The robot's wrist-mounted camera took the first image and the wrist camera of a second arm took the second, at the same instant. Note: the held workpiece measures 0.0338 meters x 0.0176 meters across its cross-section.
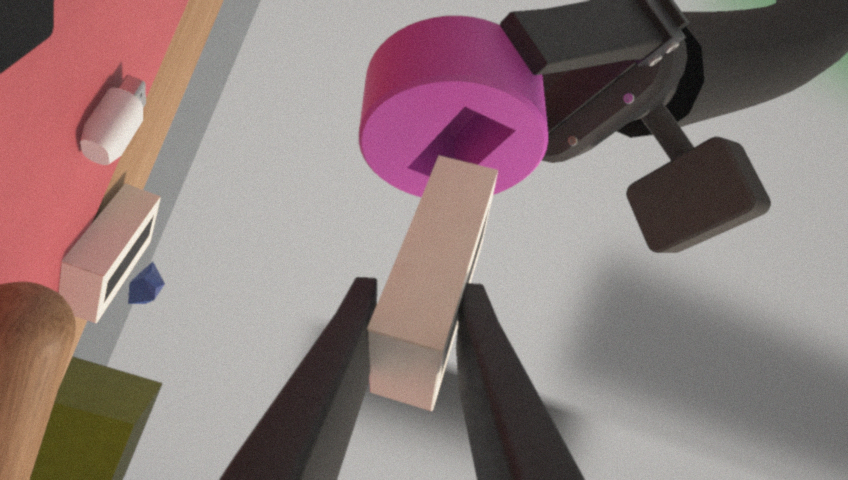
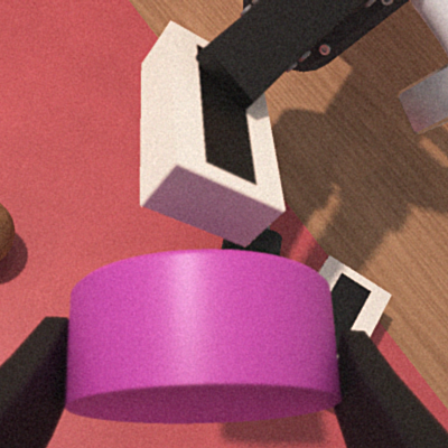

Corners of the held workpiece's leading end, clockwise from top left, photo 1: (440, 156), (496, 169), (481, 241), (432, 228)
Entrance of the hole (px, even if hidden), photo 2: (205, 292)
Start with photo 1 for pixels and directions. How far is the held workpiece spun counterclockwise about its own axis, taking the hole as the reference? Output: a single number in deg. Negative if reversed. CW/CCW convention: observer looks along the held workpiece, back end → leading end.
28.9
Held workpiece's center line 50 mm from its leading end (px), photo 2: (203, 88)
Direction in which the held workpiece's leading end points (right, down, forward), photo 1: [0.28, -0.74, 0.61]
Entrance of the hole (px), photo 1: (458, 150)
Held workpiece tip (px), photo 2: (213, 209)
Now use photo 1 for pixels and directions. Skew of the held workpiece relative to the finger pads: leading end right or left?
Right
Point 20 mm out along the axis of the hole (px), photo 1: (458, 198)
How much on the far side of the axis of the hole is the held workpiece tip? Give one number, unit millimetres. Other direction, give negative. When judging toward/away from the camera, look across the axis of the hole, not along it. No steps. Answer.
-2.6
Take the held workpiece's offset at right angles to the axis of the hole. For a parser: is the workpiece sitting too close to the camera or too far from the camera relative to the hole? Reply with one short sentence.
It is too close to the camera.
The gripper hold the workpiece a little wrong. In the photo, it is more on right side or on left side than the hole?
Right side
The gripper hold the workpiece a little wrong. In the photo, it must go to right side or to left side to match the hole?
Left side
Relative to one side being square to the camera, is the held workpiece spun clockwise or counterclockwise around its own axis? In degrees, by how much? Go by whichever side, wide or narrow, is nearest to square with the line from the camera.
Counterclockwise, 6.9 degrees
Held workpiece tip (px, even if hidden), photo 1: (462, 201)
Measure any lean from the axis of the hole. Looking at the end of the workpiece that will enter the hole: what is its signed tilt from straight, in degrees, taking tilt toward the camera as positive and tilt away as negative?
-9.5°
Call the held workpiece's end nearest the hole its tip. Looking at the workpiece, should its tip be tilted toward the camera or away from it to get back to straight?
toward
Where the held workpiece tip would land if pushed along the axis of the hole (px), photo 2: (216, 293)
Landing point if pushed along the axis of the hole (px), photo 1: (462, 145)
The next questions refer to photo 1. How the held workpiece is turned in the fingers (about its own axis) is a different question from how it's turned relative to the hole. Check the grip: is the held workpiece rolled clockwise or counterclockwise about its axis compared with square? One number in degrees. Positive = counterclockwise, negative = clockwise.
-1.0
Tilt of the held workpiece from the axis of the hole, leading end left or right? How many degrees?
Right, 13.9 degrees
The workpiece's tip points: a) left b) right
b
